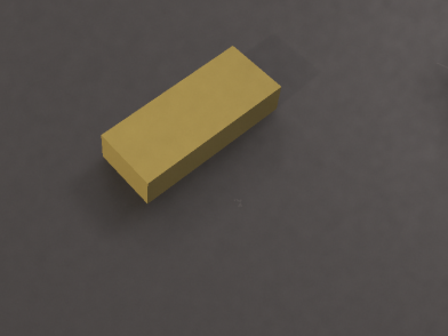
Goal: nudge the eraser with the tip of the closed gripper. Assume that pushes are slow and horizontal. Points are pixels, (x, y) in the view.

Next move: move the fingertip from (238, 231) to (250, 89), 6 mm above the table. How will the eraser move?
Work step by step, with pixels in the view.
In the view, it goes mostly up.
The center of mass is at (192, 121).
The push's line passes right of the center of mass.
Pushing up, right of the center of mass, turns it counterclockwise.
Answer: It slides, and turns counterclockwise by about 20° (seen from above).
